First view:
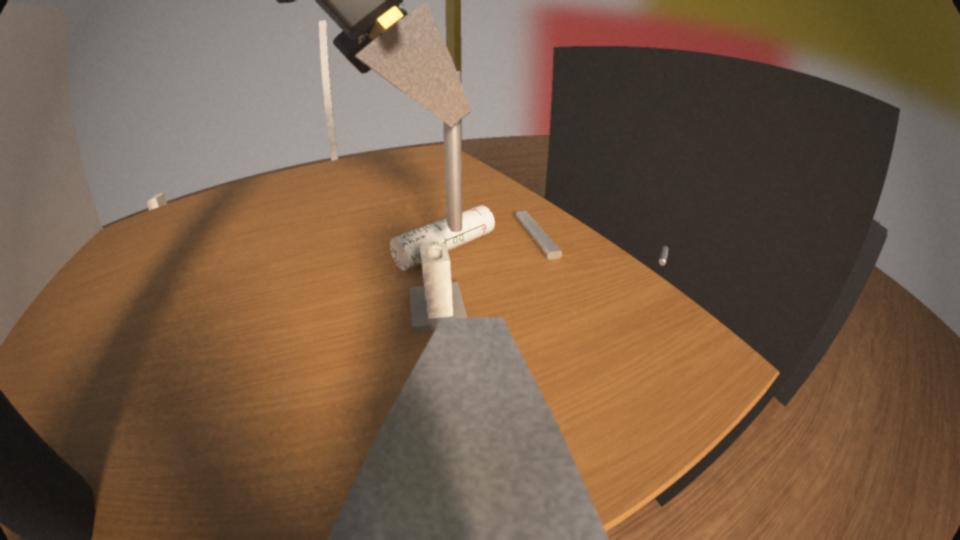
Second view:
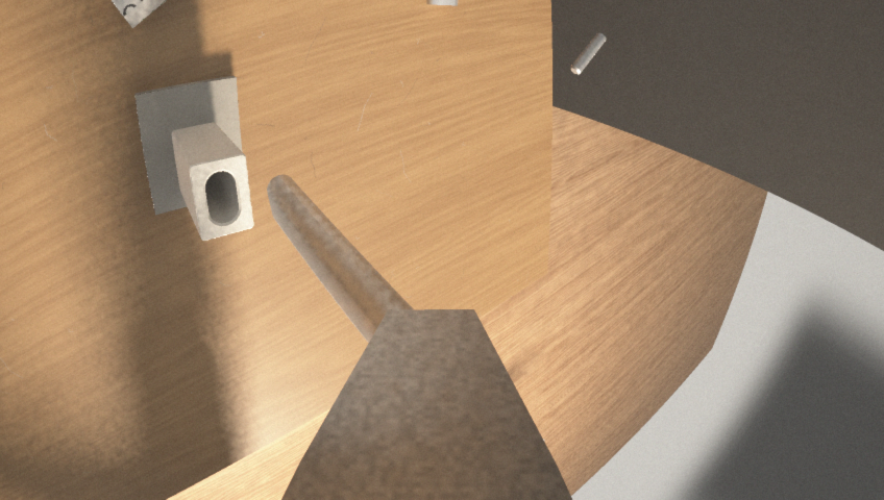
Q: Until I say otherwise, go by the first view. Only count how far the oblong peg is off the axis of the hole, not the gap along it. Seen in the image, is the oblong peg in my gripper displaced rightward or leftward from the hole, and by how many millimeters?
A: Rightward, 14 mm
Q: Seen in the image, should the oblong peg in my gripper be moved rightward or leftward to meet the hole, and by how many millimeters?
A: Leftward, 14 mm
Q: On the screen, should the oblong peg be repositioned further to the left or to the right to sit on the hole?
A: It should be repositioned further to the left.
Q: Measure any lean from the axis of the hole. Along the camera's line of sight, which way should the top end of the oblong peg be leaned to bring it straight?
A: Away from the camera
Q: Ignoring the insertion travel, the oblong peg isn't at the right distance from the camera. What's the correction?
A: Bring it closer to the camera.
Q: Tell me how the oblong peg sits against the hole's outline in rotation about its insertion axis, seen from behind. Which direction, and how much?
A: Counterclockwise, 8 degrees
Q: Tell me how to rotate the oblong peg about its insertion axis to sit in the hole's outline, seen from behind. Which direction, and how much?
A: Clockwise, 8 degrees
